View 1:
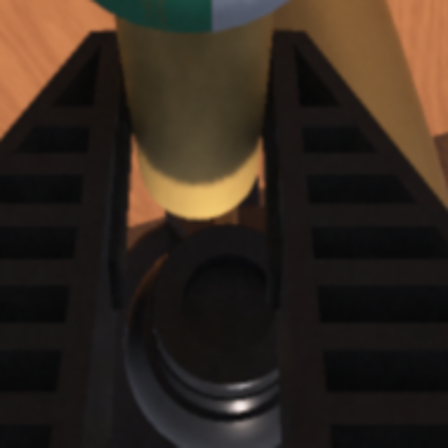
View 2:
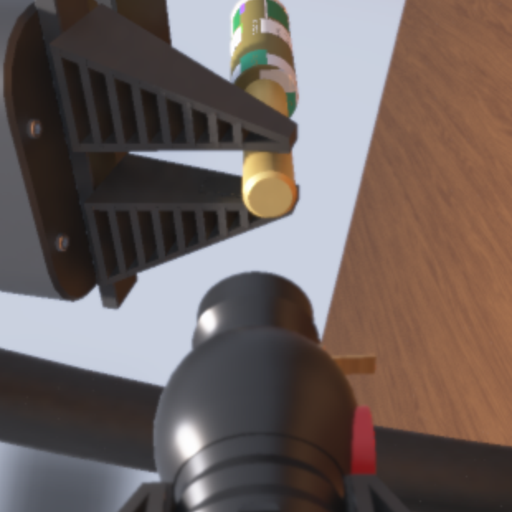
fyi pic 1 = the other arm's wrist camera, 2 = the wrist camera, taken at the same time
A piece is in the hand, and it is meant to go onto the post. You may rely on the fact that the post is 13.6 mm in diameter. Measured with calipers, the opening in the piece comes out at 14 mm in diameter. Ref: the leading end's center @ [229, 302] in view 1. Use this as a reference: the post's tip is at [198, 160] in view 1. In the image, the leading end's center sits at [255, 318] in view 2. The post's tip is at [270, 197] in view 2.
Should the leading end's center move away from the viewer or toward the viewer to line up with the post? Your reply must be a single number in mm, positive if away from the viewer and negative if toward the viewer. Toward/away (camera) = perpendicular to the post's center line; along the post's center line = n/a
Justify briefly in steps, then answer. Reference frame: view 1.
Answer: View 1: leading end at [229, 302], post at [198, 160]
View 2: leading end at [255, 318], post at [270, 197]
Let g be the gap along the axis, d the offset away from view 1's camera, and s the offset to the right in view 1
s ≈ 4.1 mm
In view 1 it looks 20.5 mm out along the axis: 0.3 g - 0.95 d + 0.05 s = 20.5
In view 2 it looks 23.6 mm out along the axis: 0.5 g - 0.01 d - 0.87 s = 23.6
Solving: g = 54.2 mm, d = -4.2 mm
So: 4.2
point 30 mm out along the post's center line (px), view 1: [200, 230]
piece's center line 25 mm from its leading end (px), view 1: [227, 334]
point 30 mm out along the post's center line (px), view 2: [273, 264]
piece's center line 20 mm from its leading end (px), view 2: [257, 386]
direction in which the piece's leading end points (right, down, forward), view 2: [-0.02, -0.63, 0.78]
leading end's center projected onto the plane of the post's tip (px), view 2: [252, 184]
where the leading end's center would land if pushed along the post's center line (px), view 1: [234, 198]

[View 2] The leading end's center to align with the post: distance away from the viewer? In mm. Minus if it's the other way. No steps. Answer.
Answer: 4.0
